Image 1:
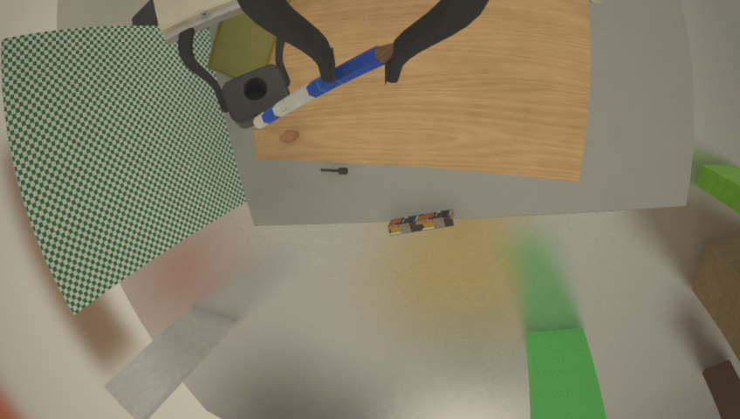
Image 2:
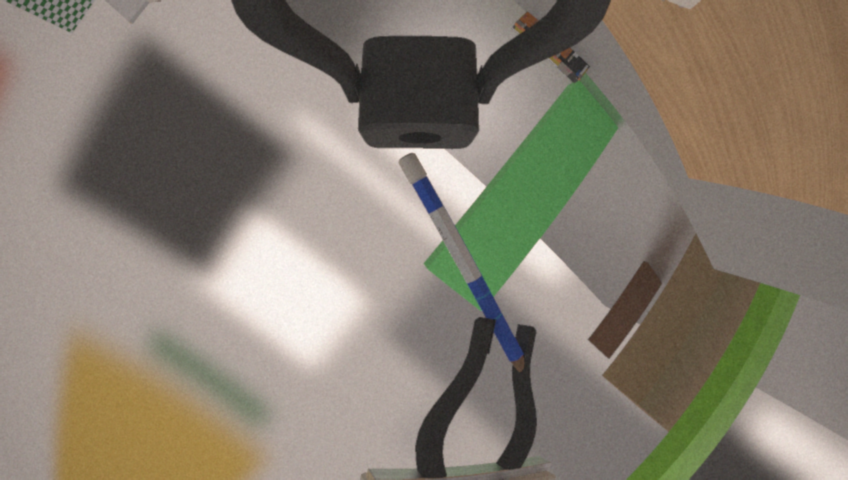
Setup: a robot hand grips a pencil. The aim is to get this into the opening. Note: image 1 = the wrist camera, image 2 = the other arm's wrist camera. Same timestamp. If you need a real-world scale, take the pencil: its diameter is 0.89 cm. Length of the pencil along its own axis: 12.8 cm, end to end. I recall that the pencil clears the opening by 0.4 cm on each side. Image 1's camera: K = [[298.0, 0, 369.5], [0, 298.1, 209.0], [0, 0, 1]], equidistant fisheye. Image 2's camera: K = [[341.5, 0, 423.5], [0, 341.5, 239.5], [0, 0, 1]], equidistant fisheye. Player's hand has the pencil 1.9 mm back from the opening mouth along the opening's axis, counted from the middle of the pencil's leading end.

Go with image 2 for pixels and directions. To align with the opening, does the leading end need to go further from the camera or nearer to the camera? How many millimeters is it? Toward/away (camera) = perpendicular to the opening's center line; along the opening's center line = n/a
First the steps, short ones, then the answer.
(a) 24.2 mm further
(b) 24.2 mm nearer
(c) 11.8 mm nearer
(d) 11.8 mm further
Image 2: leading end at [405, 156], opening at [420, 138]
Image 1: leading end at [258, 122], opening at [255, 88]
Let g be the gap along the axis, d the offset away from image 2's camera, and s the offset to the right in image 2
s ≈ -6.0 mm
In image 2 it looks 8.2 mm out along the axis: 0.96 g + 0.27 d + 0.01 s = 8.2
In image 1 it looks -23.4 mm out along the axis: 0.26 g - 0.96 d + 0.11 s = -23.4
Solving: g = 1.8 mm, d = 24.2 mm
Answer: b

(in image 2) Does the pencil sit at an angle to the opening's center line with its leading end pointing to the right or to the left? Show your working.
Leading end at [405, 156]
50 mm back along its center line: [459, 252]
If it were straight, that would be at [404, 267]
The difference has a component of 55.1 px to the right
At about 2.22 px/mm, that's 55.1 / 2.22 = 24.8 mm
Its rear end leans asin(24.8 / 50) = 30° that way, so its leading end points to the left
Answer: Left

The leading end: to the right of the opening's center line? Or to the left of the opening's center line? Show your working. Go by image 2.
Leading end at [405, 156], opening at [420, 138]
Gap along the axis ≈ 1.9 mm
Pushed straight in, it lands at [405, 152]
Its miss has a component of 14.3 px to the left
Scale that way ≈ 2.4 px/mm
Offset = 14.3 / 2.4 = 6.0 mm
Answer: Left

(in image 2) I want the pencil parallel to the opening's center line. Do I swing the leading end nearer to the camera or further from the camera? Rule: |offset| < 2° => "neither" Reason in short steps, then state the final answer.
If it were straight, the pencil would be seen about 78° from end-on
It's seen about 81° from end-on
Its rear end leans 81 - 78 = 3° further from the camera, so its leading end points nearer to the camera
Answer: Further

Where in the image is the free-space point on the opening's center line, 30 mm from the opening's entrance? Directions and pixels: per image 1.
[252, 76]

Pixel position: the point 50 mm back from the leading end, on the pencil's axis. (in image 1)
[298, 98]

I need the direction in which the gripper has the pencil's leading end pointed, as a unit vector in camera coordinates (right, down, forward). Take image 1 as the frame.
[-0.72, 0.04, 0.69]

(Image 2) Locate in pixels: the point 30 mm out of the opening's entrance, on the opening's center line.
[419, 216]

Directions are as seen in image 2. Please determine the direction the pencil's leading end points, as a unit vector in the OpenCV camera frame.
[-0.49, -0.87, -0.08]

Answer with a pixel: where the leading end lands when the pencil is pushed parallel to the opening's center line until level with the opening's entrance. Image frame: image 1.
[258, 123]

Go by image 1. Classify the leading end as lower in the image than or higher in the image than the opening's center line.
Lower

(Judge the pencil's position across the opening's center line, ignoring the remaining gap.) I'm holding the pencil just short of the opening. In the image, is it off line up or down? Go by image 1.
down

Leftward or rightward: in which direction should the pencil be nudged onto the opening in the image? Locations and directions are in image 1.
Leftward

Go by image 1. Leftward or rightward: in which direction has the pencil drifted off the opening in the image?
Rightward
